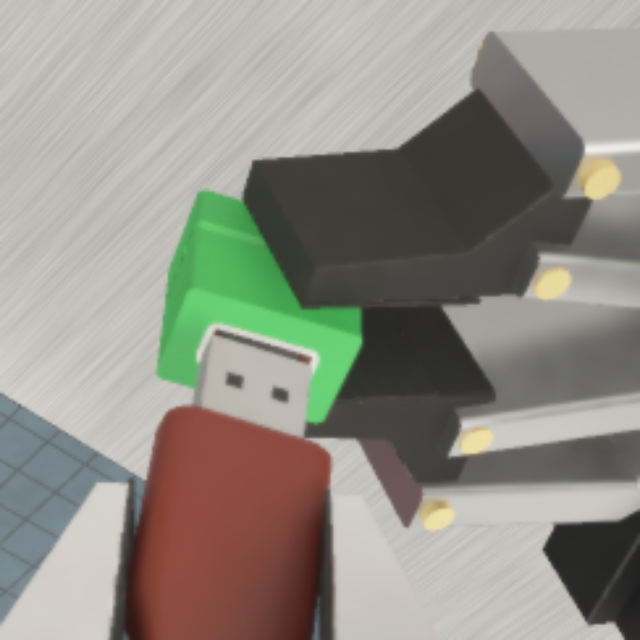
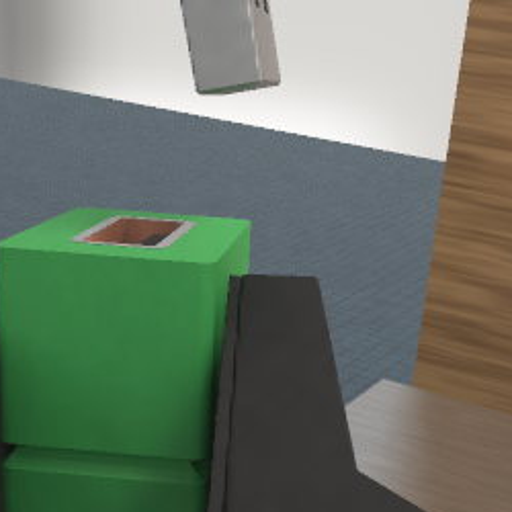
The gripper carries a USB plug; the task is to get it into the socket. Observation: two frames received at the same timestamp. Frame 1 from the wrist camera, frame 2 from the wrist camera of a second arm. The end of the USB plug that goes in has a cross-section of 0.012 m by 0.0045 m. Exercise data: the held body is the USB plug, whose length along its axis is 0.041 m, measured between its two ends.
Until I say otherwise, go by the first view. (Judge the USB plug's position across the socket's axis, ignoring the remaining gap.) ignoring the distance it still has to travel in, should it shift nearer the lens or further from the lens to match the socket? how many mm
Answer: further from the lens, 7.1 mm

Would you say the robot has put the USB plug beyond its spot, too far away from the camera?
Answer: No

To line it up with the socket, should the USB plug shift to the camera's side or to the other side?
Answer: the other side

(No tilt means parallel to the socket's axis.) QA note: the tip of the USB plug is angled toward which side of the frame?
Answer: Right

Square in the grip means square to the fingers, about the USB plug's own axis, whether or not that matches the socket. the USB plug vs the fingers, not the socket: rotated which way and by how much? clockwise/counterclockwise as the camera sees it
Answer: clockwise, 17.0°

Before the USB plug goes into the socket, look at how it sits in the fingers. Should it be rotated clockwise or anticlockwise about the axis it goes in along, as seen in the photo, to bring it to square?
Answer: It should be rotated anticlockwise.

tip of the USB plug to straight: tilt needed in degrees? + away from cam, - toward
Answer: +12.2°

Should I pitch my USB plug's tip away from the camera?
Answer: Yes.

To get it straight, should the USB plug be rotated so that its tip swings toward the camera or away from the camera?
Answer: Away from the camera
